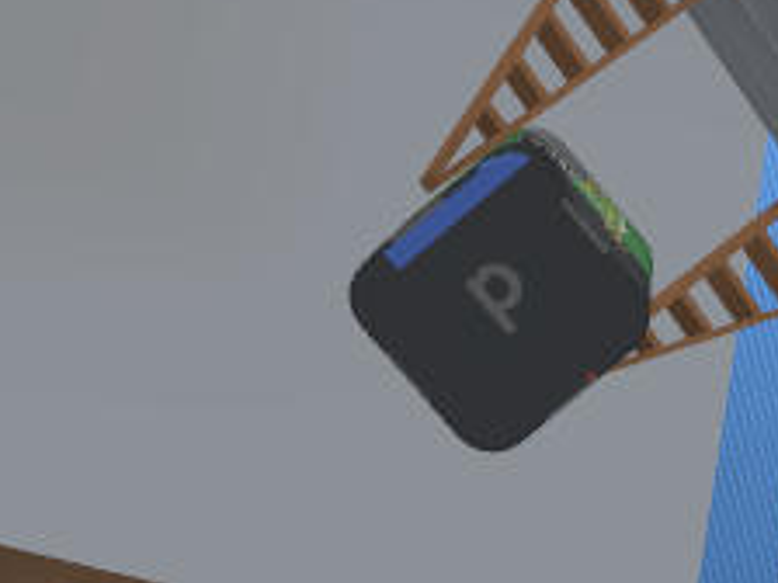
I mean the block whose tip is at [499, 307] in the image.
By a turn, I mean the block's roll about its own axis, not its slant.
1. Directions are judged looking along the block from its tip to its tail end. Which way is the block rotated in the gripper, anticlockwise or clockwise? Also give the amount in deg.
Anticlockwise, 5°

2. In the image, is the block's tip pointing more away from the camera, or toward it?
Toward

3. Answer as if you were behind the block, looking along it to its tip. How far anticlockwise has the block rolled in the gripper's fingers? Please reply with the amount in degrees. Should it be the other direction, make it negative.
-5

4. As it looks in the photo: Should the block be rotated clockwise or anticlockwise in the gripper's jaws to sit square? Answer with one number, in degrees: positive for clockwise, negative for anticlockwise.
5

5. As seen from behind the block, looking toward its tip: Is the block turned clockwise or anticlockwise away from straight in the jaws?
Clockwise
